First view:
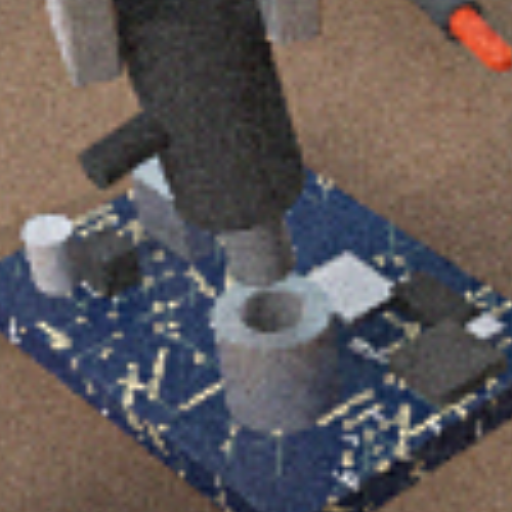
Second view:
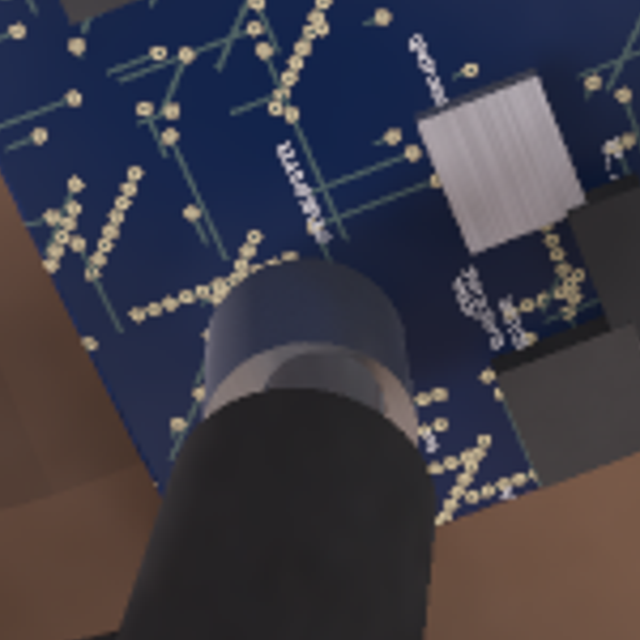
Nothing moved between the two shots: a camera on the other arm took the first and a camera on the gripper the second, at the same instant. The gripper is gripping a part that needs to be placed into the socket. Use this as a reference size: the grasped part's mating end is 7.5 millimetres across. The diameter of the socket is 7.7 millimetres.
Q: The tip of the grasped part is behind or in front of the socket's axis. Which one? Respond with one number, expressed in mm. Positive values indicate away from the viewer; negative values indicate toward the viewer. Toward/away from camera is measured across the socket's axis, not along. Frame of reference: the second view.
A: -4.1

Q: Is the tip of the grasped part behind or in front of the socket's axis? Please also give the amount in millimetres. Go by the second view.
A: 4.1 mm in front
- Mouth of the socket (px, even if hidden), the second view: [310, 438]
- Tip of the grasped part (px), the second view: [324, 402]
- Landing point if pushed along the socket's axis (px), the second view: [322, 379]
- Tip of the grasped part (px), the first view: [264, 266]

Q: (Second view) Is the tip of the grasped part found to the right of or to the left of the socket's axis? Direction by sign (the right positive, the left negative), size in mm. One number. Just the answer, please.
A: 1.0
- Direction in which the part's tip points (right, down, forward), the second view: [0.07, -0.22, 0.97]
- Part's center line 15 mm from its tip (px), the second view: [296, 533]
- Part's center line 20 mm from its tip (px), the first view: [220, 127]
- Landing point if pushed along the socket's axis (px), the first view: [267, 287]
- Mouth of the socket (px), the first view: [272, 310]
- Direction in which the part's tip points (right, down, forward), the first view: [0.12, 0.61, 0.78]

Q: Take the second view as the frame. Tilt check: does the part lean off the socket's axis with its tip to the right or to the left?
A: Right
